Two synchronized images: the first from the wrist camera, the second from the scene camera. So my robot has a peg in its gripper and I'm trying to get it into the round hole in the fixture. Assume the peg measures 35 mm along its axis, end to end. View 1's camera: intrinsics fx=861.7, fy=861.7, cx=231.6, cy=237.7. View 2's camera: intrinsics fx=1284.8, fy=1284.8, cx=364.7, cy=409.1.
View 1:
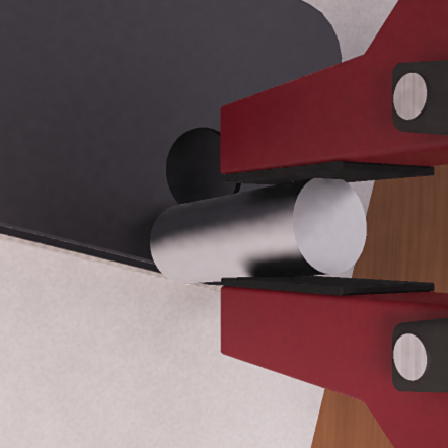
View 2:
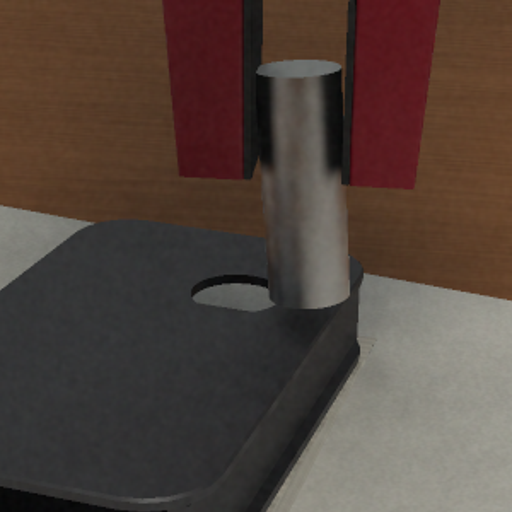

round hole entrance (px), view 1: (205, 171)
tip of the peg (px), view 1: (184, 243)
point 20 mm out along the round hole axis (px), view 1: (273, 163)
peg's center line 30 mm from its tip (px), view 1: (304, 227)
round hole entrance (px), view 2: (237, 293)
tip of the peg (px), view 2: (309, 294)
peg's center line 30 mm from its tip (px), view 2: (299, 104)
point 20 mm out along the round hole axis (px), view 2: (236, 175)
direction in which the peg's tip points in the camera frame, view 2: [0.03, 0.90, 0.44]
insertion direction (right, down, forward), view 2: [-0.05, 0.87, 0.49]
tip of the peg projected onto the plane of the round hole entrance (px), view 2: (308, 312)
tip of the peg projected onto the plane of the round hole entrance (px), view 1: (174, 243)

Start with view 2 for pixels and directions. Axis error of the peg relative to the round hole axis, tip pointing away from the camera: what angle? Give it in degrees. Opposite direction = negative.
-4

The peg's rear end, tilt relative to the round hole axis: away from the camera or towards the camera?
away

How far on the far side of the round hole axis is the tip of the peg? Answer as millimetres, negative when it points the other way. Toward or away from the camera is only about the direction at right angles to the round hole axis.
-7

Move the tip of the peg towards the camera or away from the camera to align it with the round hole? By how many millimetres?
away, 7 mm
